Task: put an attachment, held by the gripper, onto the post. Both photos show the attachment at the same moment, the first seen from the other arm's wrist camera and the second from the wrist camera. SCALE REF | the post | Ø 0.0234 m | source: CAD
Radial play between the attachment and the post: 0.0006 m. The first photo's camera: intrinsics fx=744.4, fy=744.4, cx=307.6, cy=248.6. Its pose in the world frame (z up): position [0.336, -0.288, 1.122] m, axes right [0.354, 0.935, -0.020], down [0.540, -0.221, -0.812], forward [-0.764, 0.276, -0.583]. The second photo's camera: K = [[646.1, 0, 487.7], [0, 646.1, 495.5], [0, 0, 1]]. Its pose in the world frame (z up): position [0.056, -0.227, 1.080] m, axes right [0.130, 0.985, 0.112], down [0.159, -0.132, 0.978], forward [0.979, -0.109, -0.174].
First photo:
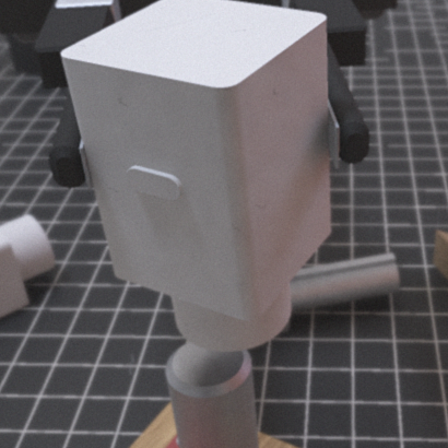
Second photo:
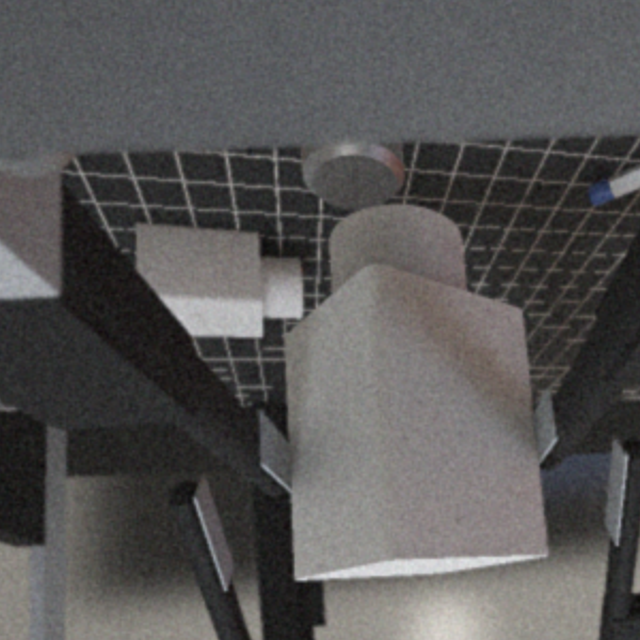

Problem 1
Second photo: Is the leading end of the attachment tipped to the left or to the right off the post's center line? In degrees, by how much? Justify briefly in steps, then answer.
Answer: Leading end at (396, 243)
50 mm back along its center line: (412, 455)
If it were straight, that would be at (416, 454)
The difference has a component of 4.3 px to the left
At about 4.65 px/mm, that's 4.3 / 4.65 = 0.9 mm
Its tail end leans asin(0.9 / 50) = 1° that way, so its leading end points to the right
Answer: right, 1°
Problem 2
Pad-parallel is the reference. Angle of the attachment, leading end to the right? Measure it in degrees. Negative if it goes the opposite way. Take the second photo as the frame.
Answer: 1
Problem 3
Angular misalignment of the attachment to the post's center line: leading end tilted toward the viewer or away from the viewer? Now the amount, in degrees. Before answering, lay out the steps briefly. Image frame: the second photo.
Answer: If it were straight, the attachment would be seen about 58° from end-on
It's seen about 59° from end-on
Its tail end leans 59 - 58 = 1° away from the viewer, so its leading end points toward the viewer
Answer: toward, 1°
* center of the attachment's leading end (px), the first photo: (233, 311)
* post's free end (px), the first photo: (208, 360)
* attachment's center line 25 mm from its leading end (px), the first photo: (223, 233)
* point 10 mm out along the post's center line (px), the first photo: (204, 333)
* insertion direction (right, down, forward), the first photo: [0.02, 0.81, 0.58]
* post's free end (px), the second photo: (355, 184)
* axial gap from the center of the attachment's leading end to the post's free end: 15.9 mm
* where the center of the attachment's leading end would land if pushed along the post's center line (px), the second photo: (390, 181)
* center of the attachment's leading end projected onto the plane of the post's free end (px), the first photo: (238, 356)
